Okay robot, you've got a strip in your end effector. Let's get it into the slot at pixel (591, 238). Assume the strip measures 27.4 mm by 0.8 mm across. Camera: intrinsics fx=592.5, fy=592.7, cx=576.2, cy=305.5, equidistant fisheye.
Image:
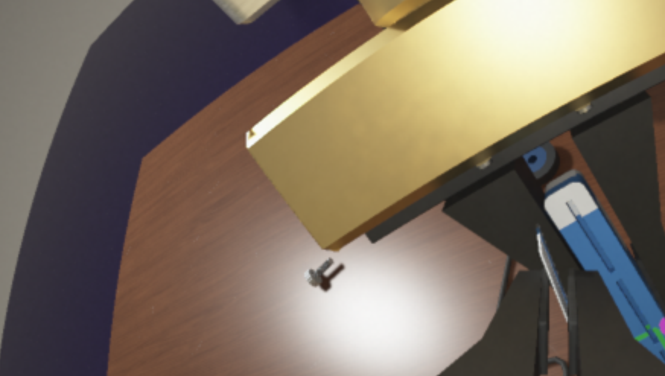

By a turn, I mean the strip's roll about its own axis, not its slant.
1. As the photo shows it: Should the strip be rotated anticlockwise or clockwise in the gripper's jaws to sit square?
clockwise

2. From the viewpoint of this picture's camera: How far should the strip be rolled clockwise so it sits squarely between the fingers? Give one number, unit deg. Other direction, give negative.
20

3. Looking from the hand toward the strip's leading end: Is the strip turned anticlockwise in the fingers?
yes

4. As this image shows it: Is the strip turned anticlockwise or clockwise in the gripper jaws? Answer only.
anticlockwise
